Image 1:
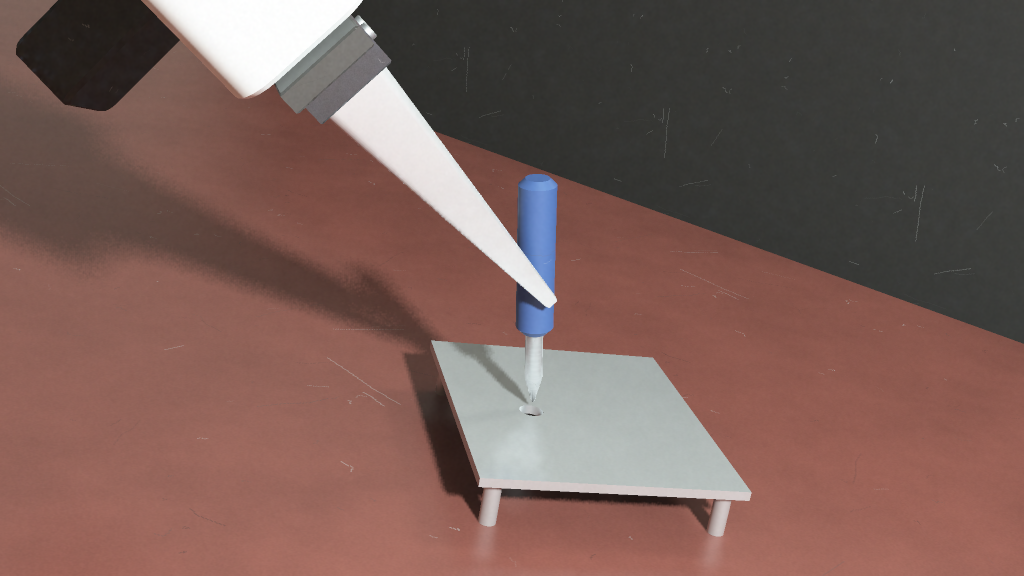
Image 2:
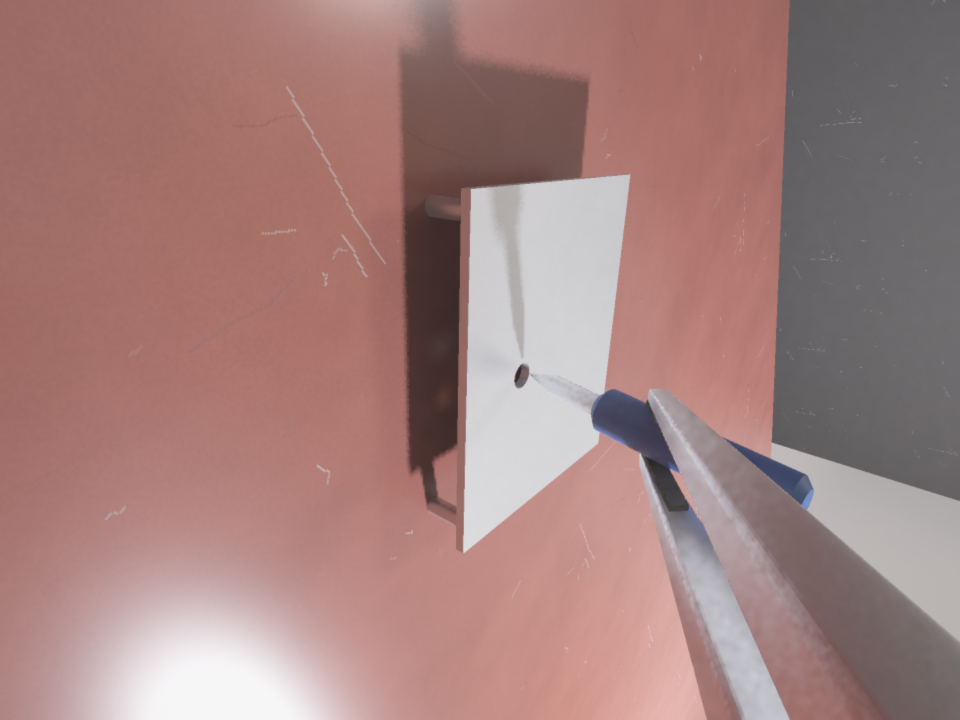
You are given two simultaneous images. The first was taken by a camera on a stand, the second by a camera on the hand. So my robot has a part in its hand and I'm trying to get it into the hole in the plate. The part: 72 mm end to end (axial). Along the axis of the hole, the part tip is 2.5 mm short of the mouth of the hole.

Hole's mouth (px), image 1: [531, 410]
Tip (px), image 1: [532, 401]
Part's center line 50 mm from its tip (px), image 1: [536, 248]
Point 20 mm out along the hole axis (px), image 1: [542, 350]
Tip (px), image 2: [530, 373]
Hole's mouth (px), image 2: [521, 375]
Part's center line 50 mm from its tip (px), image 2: [700, 455]
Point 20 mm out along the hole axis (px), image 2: [586, 396]
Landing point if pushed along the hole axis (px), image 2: [522, 371]
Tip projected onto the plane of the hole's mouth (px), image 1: [531, 408]
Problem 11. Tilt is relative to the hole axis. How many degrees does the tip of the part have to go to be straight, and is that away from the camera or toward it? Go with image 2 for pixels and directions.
7°, toward the camera
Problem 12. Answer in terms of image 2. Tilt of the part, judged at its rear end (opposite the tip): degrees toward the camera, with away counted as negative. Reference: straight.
7°
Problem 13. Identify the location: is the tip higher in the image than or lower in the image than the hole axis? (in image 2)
Higher
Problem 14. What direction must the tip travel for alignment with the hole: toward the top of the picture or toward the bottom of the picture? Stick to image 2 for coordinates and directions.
Down
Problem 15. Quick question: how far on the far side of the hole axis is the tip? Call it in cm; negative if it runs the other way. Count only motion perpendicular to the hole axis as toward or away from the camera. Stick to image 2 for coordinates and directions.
-0.03
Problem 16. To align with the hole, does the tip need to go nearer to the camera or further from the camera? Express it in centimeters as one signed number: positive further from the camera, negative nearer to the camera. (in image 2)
0.03
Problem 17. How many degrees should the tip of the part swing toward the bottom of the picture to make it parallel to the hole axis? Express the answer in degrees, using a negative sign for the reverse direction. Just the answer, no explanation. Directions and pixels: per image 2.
7
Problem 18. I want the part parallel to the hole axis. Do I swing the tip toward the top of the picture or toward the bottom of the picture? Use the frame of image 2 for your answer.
Down
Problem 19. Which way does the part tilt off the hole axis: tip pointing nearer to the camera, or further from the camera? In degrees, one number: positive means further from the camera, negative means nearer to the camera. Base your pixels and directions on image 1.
5
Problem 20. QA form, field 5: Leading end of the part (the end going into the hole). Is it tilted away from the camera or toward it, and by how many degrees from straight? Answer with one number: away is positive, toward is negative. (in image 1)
5°
